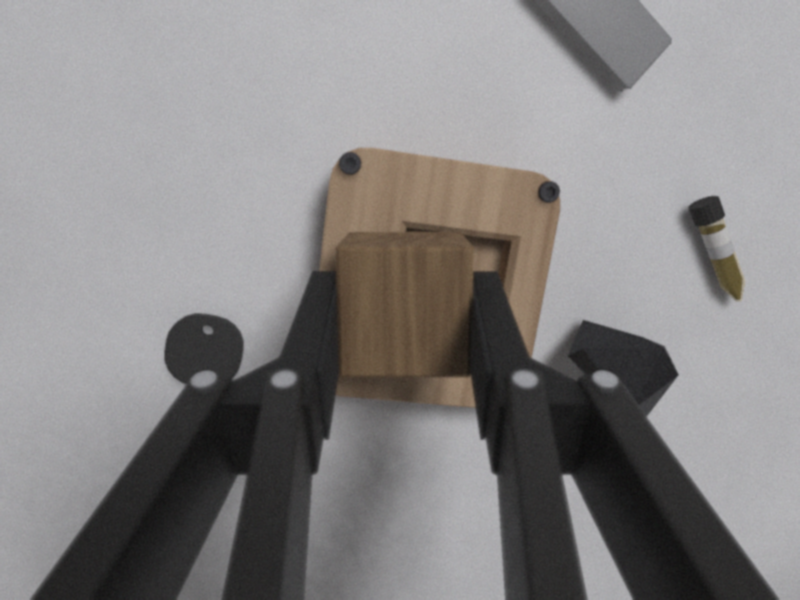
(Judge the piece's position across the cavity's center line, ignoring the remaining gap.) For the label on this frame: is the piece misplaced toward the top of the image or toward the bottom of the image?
Top
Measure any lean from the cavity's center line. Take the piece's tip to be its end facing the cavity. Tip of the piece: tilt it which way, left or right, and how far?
7° to the left
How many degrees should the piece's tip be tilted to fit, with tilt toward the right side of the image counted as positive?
-7°
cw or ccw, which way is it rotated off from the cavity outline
ccw
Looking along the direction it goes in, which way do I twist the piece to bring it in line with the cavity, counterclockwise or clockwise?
Twist it 8° clockwise.
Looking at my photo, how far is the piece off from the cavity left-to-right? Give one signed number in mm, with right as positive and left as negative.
-15.7 mm
